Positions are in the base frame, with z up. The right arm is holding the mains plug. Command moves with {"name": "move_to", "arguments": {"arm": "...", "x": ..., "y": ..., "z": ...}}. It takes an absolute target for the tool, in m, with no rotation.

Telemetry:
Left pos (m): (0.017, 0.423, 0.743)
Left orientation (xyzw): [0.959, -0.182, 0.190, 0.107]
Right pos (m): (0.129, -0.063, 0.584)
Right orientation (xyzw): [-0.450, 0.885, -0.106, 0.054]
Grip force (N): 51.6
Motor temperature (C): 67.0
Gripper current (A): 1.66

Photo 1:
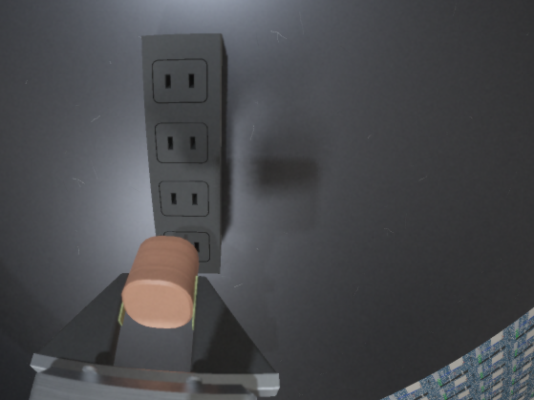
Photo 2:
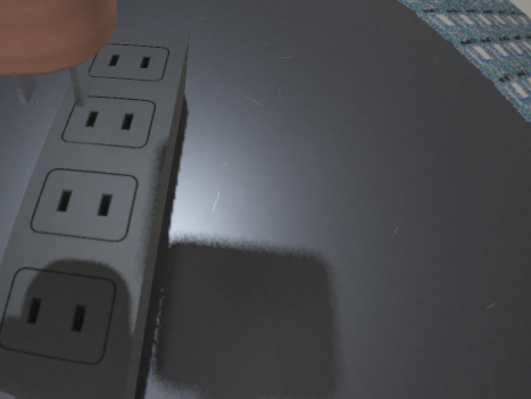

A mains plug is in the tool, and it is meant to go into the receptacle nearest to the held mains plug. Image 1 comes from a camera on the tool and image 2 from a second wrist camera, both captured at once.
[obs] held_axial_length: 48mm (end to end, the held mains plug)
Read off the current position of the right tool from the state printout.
(0.129, -0.063, 0.584)
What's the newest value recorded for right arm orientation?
[-0.450, 0.885, -0.106, 0.054]
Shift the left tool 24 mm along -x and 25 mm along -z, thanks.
{"name": "move_to", "arguments": {"arm": "left", "x": -0.007, "y": 0.423, "z": 0.718}}
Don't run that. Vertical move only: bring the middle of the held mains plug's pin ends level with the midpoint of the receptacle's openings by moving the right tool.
{"name": "move_to", "arguments": {"arm": "right", "x": 0.129, "y": -0.063, "z": 0.541}}
